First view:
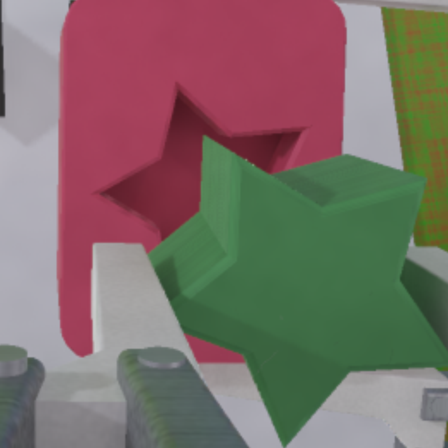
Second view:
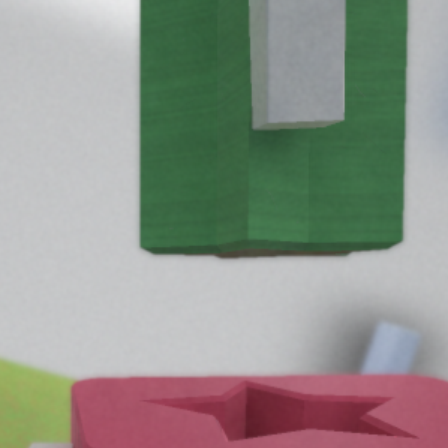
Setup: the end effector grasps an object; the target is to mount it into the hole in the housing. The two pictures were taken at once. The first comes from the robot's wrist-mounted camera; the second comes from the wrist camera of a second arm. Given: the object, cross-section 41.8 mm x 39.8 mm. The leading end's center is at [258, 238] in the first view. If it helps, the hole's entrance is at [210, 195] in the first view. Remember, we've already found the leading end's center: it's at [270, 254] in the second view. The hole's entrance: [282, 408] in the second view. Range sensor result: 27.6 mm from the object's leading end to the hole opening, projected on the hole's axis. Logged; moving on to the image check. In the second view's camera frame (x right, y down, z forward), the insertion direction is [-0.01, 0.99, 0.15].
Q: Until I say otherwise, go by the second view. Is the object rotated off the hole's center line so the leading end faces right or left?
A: right
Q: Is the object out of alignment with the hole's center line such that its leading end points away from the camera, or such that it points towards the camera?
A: towards
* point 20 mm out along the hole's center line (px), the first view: [230, 208]
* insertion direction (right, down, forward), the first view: [0.00, -0.07, 1.00]
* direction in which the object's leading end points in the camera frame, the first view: [0.09, -0.07, 0.99]
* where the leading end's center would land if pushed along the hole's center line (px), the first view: [228, 216]
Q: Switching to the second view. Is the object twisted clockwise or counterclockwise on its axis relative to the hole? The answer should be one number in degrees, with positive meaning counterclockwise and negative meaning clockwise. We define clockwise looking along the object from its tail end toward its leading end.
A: 11.2
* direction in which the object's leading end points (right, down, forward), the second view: [0.00, 1.00, 0.07]
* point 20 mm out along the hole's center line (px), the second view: [287, 297]
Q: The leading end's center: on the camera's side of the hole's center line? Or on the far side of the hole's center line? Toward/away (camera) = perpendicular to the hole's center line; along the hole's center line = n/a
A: camera's side
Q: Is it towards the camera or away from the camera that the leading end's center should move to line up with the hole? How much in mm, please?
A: away, 5 mm
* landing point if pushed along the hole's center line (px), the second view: [263, 413]
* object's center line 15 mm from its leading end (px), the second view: [270, 164]
